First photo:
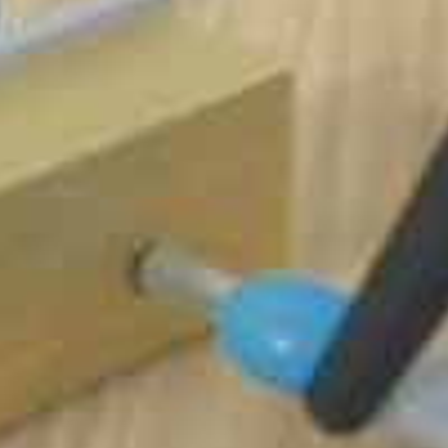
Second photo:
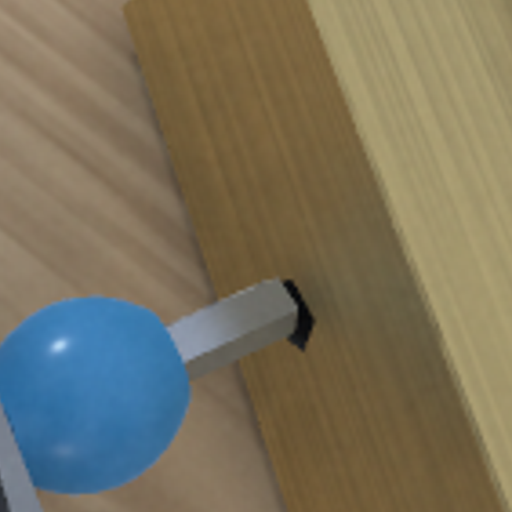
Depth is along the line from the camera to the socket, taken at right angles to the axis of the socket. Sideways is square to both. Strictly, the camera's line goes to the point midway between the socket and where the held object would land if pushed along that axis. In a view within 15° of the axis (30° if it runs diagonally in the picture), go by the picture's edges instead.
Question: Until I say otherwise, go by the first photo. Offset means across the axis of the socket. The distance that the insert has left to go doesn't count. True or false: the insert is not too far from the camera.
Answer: True
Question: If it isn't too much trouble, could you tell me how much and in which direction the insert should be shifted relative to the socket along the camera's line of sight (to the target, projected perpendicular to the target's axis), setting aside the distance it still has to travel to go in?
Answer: 1.9 mm away from the camera
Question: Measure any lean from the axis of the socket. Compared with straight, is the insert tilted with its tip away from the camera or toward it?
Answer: It's tilted with its tip toward the camera.
